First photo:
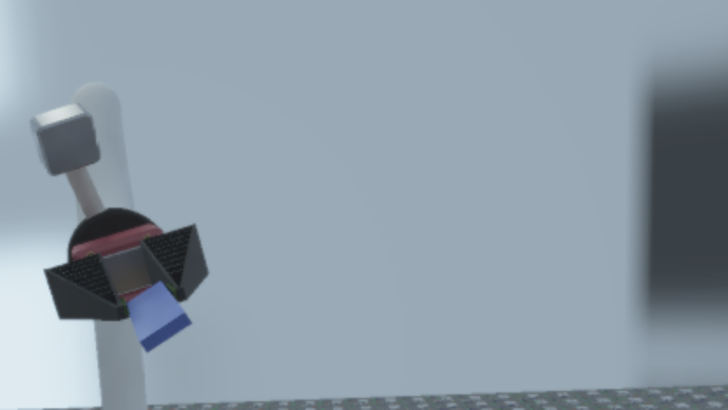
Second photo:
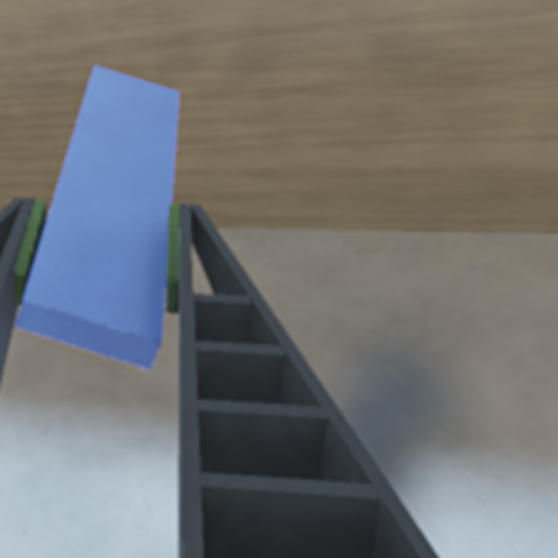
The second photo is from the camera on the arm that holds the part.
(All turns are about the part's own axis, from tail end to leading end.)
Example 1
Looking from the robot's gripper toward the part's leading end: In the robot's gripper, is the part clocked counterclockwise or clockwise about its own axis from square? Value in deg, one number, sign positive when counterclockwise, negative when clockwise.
-17
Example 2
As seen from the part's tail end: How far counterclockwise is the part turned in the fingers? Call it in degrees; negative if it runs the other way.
-17
